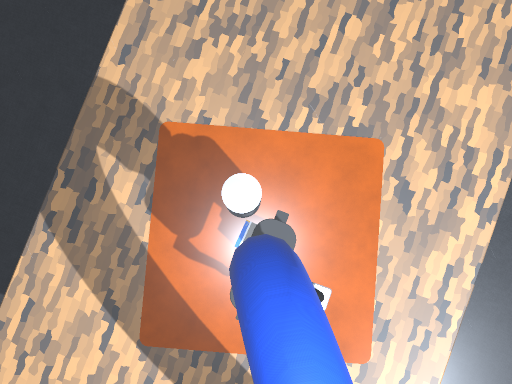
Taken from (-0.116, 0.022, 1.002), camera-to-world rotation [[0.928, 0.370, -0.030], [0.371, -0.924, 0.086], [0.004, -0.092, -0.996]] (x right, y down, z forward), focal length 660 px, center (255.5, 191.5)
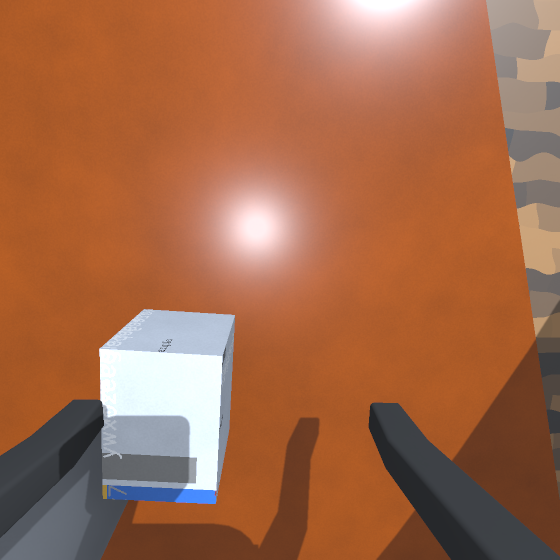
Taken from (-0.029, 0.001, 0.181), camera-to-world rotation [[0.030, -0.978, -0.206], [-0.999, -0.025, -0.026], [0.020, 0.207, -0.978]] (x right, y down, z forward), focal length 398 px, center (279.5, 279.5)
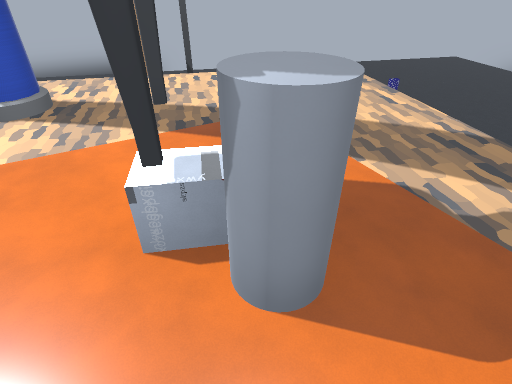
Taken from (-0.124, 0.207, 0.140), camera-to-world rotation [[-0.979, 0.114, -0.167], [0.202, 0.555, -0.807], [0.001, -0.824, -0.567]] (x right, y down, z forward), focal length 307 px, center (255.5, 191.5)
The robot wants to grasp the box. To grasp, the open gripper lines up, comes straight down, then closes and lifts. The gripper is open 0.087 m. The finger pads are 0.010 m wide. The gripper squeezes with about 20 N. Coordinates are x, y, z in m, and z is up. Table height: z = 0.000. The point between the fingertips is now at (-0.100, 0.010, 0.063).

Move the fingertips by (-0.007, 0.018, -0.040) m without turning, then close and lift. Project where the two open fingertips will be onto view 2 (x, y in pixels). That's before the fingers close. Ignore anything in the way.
(100, 377) and (304, 379)

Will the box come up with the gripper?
Yes.

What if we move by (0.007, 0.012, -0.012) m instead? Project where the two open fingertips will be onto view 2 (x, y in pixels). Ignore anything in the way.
(82, 377) and (330, 380)

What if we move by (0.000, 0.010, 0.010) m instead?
(57, 431) and (346, 434)
